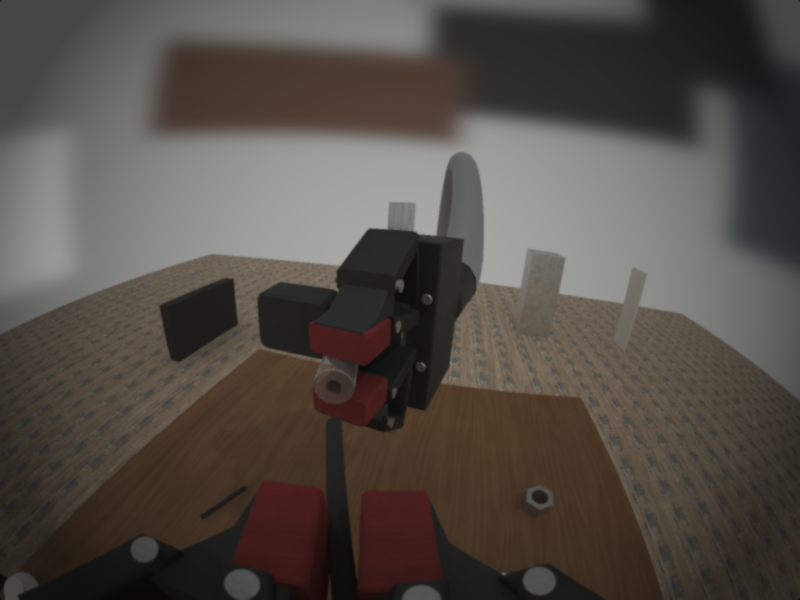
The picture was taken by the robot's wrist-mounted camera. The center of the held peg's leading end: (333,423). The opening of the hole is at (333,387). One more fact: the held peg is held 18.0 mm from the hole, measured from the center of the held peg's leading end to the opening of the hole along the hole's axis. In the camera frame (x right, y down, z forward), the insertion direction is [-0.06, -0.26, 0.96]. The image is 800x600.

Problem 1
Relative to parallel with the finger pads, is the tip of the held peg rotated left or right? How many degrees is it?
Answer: left, 8 degrees
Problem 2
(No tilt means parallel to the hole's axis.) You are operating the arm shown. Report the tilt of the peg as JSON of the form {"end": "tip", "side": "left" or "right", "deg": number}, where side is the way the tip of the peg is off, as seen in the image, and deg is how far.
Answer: {"end": "tip", "side": "left", "deg": 8}
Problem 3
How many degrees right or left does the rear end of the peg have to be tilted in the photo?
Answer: 8° left.
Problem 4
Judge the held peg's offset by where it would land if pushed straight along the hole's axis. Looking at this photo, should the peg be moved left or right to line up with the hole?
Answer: It should be moved left.
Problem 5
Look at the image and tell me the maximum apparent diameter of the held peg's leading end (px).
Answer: 16 px
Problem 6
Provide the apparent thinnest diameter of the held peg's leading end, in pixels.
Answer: 12 px
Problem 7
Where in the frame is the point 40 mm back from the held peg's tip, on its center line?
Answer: (341,557)
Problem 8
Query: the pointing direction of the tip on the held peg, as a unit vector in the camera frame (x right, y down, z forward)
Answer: [-0.19, -0.27, 0.94]
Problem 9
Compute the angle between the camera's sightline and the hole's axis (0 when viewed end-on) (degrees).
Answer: 32 degrees
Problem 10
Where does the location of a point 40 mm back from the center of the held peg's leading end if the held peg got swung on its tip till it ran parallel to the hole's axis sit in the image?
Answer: (309,556)
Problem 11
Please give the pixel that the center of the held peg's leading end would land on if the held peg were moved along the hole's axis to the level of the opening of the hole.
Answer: (341,389)
